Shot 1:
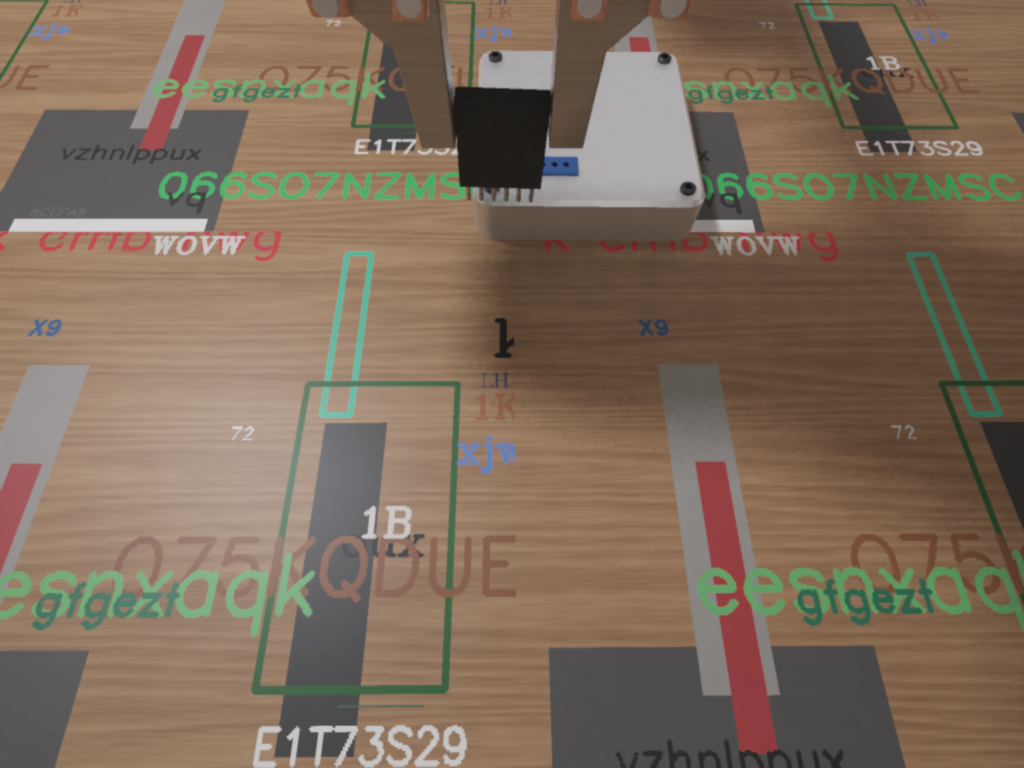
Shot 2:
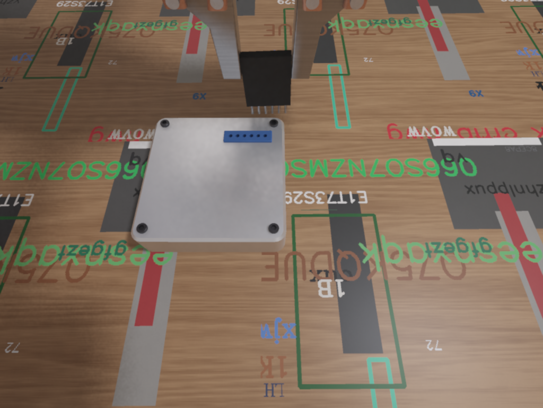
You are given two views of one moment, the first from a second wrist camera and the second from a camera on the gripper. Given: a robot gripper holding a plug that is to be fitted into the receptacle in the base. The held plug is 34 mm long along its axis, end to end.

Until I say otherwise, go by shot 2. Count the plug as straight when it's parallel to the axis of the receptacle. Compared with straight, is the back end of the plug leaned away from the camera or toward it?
Away from the camera

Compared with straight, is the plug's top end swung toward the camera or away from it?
The top end is swung away from the camera.

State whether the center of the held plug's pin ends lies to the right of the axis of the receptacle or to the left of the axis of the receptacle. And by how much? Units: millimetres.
Right, 11.9 mm

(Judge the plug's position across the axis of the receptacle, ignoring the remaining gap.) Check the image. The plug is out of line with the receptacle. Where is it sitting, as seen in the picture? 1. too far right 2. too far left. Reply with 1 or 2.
1

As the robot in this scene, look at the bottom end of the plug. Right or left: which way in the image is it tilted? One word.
right

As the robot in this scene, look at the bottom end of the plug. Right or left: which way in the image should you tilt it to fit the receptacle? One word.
left

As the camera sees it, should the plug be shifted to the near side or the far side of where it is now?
the near side
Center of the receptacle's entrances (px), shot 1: [537, 163]
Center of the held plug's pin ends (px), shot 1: [499, 199]
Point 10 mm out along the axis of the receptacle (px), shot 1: [538, 135]
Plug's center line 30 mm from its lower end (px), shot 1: [502, 107]
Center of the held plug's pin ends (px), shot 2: [269, 112]
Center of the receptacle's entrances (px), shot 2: [247, 135]
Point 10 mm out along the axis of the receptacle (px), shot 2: [246, 121]
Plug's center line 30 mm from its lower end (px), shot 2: [266, 61]
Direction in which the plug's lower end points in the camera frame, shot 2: [0.04, 0.47, 0.88]
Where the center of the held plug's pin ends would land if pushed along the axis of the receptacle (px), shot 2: [269, 113]
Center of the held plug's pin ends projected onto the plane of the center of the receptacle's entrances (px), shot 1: [499, 200]

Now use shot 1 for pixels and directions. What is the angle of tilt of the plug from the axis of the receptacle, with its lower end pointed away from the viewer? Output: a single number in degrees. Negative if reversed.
1.6

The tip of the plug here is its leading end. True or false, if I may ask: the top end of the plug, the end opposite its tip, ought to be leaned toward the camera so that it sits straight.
False
